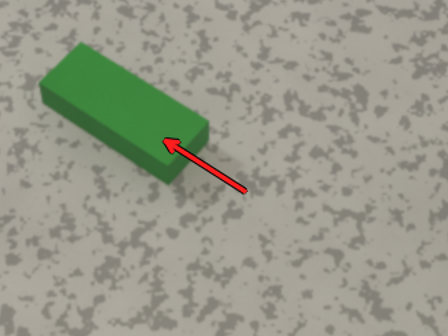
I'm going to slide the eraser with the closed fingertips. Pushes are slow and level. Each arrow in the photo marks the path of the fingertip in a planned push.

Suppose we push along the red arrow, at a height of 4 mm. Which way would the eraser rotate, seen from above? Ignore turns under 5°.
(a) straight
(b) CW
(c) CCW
a

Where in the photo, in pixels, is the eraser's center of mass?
(123, 111)
